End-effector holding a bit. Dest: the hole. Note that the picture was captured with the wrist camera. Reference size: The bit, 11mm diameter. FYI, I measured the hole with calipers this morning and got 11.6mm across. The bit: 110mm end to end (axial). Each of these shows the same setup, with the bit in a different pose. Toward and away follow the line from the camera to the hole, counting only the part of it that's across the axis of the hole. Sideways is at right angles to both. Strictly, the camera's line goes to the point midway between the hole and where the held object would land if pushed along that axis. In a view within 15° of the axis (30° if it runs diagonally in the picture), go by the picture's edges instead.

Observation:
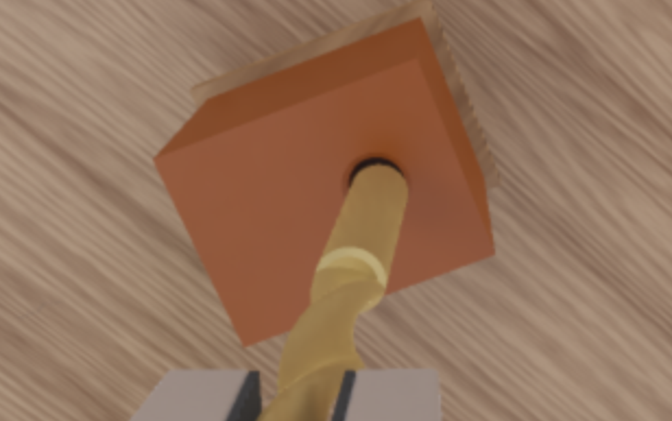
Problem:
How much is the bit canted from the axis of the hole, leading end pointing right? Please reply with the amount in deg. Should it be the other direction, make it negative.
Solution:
3

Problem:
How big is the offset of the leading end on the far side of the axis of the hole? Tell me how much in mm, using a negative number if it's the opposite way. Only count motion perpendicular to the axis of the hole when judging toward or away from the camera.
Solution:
-1.5

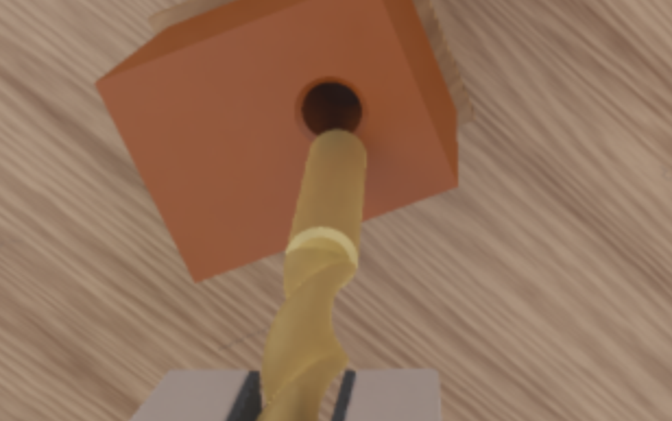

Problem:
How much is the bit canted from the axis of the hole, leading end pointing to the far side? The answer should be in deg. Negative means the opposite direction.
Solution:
-1

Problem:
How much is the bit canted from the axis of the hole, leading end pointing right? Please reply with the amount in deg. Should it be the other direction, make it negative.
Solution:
-3

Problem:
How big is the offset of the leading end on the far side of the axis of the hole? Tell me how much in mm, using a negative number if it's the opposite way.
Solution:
7.3

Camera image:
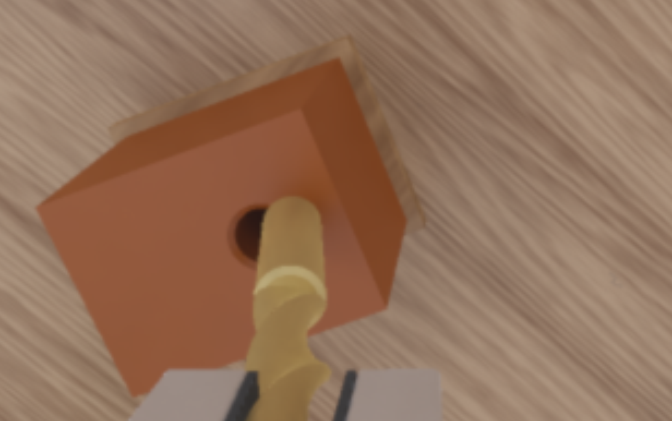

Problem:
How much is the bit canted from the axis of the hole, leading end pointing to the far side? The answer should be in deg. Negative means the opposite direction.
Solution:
8

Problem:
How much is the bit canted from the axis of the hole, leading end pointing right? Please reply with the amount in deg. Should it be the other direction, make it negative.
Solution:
-6

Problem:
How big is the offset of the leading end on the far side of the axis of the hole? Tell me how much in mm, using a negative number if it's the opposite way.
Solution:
-6.1

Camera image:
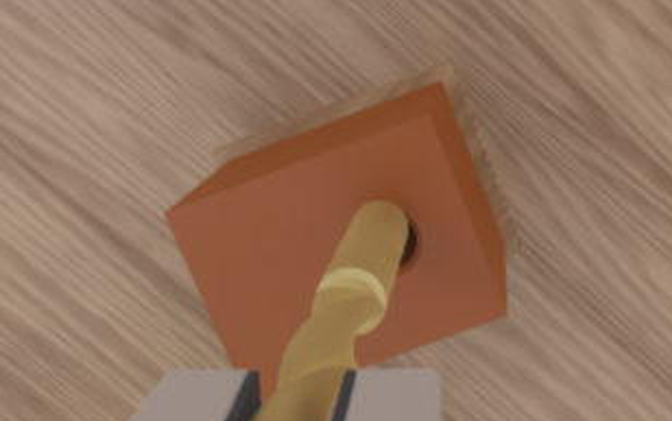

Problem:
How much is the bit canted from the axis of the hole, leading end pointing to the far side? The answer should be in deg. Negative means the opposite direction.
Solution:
0

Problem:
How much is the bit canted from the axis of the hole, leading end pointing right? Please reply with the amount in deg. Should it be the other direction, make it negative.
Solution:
0

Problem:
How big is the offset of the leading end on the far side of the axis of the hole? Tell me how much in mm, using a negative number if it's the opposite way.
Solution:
-3.4

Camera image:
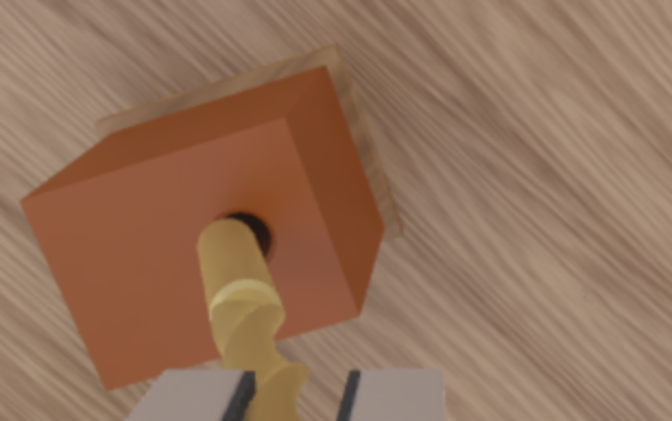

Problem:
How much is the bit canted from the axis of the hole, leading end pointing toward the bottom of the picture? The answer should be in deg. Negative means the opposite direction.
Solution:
6

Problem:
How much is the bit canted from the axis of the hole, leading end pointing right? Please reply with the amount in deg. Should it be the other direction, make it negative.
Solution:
-16

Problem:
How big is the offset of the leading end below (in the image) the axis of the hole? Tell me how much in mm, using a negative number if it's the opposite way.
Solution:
-1.9

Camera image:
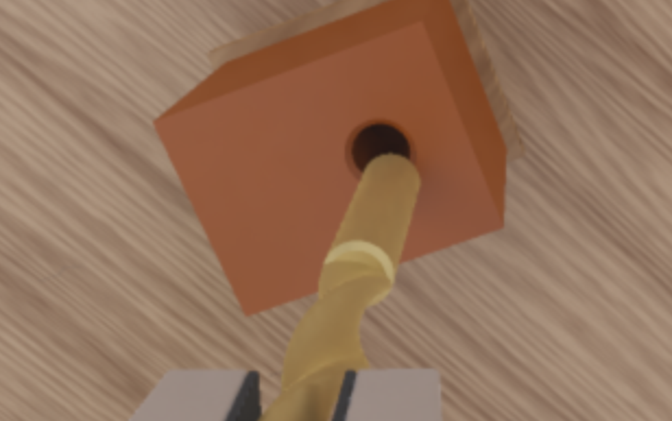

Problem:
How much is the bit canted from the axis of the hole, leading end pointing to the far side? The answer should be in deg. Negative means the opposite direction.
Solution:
0

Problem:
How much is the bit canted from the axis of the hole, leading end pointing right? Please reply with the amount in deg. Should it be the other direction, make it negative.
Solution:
0

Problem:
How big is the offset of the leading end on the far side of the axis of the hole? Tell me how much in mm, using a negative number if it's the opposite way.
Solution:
3.4

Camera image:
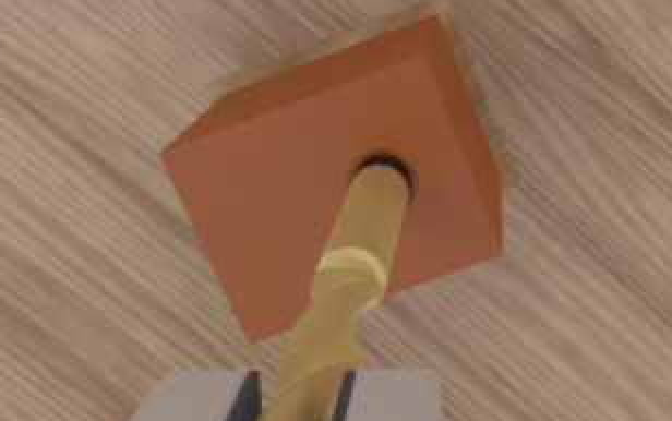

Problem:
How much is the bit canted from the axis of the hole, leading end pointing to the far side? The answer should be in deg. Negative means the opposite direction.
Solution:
0

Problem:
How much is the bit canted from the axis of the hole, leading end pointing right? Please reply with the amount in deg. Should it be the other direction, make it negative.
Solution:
0

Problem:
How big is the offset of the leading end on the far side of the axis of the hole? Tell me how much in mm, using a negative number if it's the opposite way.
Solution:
0.0

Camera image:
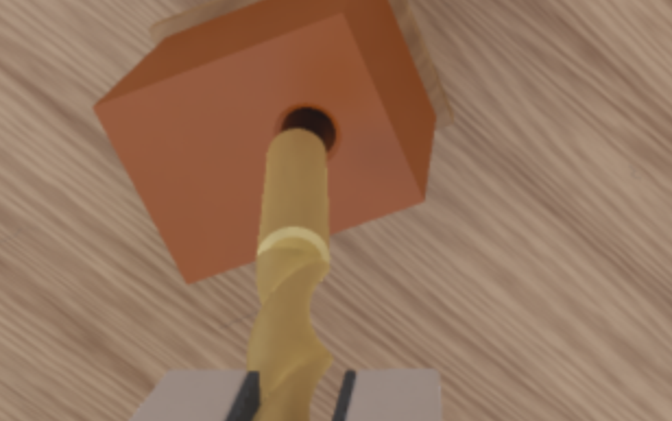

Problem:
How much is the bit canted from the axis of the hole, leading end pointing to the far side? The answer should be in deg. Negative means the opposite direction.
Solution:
4

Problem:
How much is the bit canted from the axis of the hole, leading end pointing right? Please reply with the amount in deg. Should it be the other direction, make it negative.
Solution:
-7

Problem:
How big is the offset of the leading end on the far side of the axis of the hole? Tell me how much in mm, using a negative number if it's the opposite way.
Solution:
-3.1
